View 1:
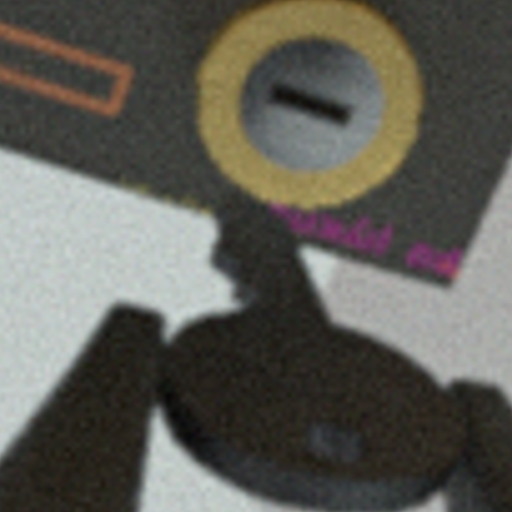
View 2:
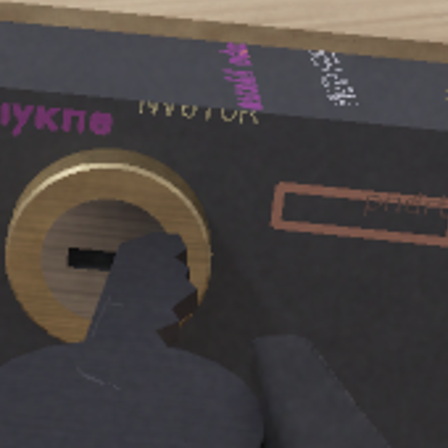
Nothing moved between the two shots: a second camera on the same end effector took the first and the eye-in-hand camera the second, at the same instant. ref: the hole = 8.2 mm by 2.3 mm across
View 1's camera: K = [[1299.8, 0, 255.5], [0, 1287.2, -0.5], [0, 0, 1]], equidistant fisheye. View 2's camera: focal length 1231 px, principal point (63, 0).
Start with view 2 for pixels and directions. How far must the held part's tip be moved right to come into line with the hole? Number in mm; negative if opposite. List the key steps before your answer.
Tip at (166, 242), hole at (107, 261)
Gap along the axis ≈ 10.5 mm
Pushed straight in, it lands at (165, 197)
Its miss has a component of 55.9 px right
Scale that way ≈ 9.85 px/mm
Offset = 55.9 / 9.85 = 5.7 mm
Answer: -5.7

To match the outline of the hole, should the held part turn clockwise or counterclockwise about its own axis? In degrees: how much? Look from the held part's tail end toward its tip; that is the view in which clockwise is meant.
6 degrees clockwise

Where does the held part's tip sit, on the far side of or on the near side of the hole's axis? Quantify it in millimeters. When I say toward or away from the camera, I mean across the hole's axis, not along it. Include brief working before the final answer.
View 2: tip at (166, 242), hole at (107, 261)
View 1: tip at (235, 203), hole at (310, 105)
Let g be the gap along the axis, d the offset away from view 2's camera, and s the offset to the right in view 2
s ≈ 5.7 mm
In view 2 it looks -2.2 mm out along the axis: 0.44 g + 0.9 d - 0.04 s = -2.2
In view 1 it looks 6.8 mm out along the axis: 0.35 g - 0.8 d - 0.49 s = 6.8
Solving: g = 10.6 mm, d = -7.4 mm
Answer: 7.4 mm to the near side

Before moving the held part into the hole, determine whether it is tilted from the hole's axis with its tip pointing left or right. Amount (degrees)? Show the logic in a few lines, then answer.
Tip at (166, 242)
30 mm back along its center line: (114, 424)
If it were straight, that would be at (171, 429)
The difference has a component of 56.6 px left
At about 14.49 px/mm, that's 56.6 / 14.49 = 3.9 mm
Its tail end leans asin(3.9 / 30) = 7° that way, so its tip points right
Answer: 7 degrees right
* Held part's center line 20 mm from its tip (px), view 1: (278, 319)
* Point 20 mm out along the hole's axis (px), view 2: (99, 364)
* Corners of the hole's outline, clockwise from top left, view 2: (68, 247), (148, 255), (146, 275), (66, 267)
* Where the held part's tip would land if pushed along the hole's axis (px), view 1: (231, 159)
